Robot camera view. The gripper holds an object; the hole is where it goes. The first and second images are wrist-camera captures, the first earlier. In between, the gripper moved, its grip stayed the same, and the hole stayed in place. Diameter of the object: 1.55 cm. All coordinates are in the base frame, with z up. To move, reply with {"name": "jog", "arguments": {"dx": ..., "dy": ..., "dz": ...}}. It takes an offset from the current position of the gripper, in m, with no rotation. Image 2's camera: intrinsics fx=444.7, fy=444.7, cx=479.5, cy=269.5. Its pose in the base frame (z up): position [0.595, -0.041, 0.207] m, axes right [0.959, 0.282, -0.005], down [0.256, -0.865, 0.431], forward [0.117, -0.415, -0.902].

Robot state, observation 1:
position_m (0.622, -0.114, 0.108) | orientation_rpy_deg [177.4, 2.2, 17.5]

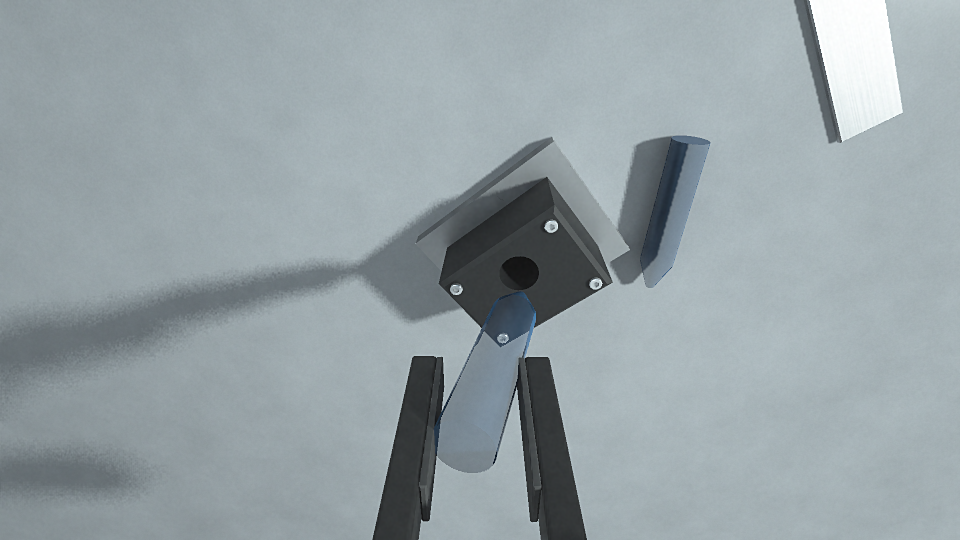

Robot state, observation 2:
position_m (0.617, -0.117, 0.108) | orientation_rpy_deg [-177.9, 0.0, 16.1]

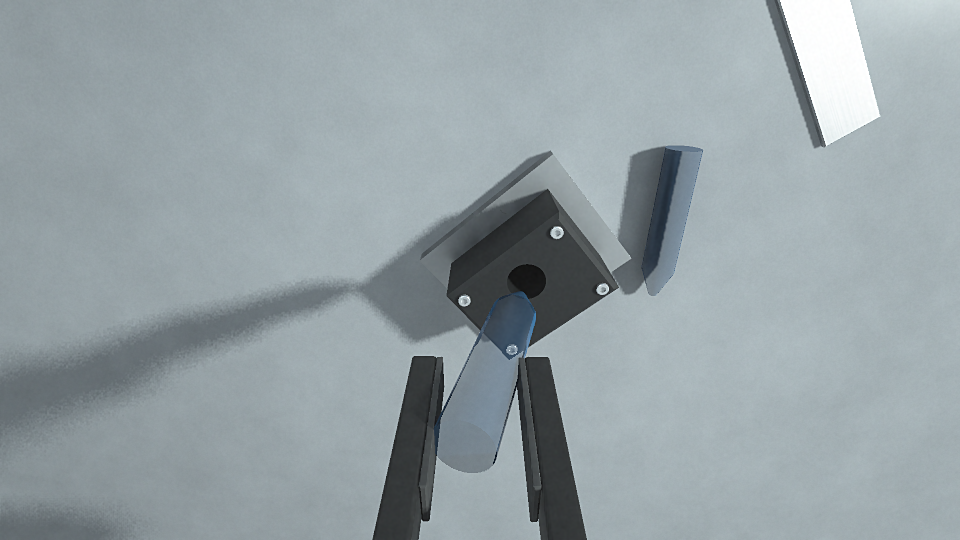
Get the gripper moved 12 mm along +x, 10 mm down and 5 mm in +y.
{"name": "jog", "arguments": {"dx": 0.012, "dy": 0.005, "dz": -0.010}}
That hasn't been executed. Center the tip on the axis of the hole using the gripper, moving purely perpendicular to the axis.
{"name": "jog", "arguments": {"dx": 0.005, "dy": -0.004, "dz": 0.000}}
